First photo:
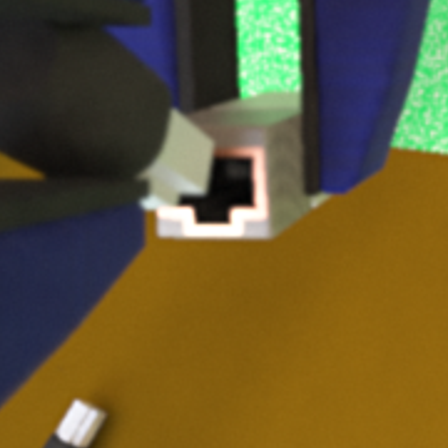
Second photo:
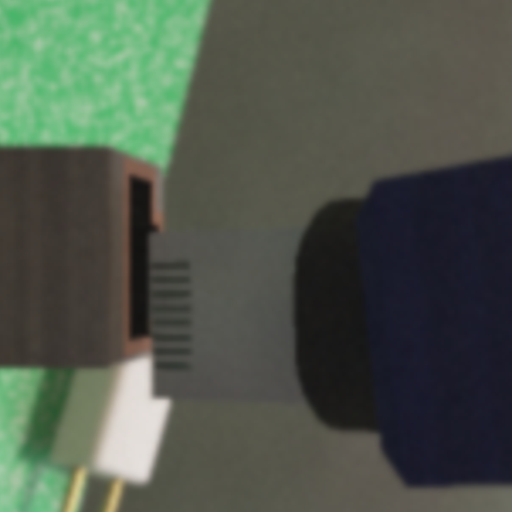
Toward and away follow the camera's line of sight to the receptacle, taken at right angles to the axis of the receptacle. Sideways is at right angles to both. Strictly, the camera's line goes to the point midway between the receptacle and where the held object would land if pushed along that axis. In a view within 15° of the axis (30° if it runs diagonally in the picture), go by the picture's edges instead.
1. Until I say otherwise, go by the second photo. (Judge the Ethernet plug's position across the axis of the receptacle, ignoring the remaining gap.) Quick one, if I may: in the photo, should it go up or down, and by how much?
Up, 4.1 mm

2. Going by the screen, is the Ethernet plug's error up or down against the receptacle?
The error is down on the screen.

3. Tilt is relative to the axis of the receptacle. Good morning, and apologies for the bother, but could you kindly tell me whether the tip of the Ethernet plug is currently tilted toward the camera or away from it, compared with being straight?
Away

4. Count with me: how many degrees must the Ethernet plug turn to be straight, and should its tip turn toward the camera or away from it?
29 degrees, toward the camera.

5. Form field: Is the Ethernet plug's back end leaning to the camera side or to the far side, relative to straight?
The back end leans 29° to the camera side.

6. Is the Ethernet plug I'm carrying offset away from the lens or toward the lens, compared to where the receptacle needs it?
It's offset toward the lens.

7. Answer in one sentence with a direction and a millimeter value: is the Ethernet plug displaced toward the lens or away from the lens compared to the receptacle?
It is displaced 2.7 mm toward the lens.

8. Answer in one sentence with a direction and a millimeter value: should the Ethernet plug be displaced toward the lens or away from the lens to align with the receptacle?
It should be displaced 2.7 mm away from the lens.
